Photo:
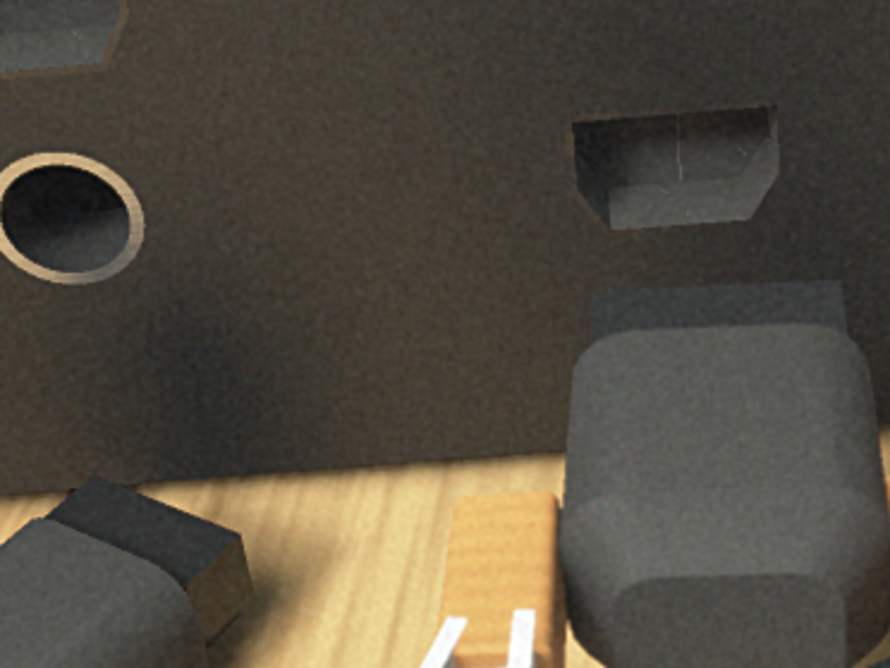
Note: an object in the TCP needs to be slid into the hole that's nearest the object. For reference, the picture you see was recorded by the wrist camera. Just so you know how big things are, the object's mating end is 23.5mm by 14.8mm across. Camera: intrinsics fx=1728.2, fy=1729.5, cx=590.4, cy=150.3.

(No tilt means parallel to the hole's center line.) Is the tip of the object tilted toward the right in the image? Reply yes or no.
yes
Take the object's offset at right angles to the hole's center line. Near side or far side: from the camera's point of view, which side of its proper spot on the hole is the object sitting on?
Near side
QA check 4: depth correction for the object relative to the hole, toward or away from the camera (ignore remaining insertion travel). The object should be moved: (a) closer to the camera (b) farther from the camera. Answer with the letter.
b
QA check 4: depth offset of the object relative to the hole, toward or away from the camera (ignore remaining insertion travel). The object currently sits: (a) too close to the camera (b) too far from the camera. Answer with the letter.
a
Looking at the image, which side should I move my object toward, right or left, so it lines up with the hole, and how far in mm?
Left, 1.5 mm
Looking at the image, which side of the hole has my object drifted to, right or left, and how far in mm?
Right, 1.5 mm
